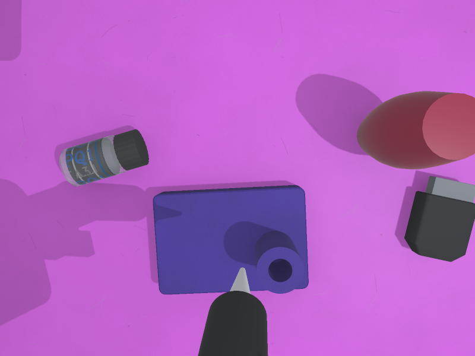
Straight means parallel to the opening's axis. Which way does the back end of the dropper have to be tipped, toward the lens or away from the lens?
Toward the lens
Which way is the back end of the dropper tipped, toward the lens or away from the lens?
Away from the lens
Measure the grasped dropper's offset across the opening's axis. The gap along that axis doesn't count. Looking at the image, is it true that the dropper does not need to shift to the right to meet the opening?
No
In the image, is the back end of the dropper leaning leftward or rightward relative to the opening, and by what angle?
Leftward, 3°
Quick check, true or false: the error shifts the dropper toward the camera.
True
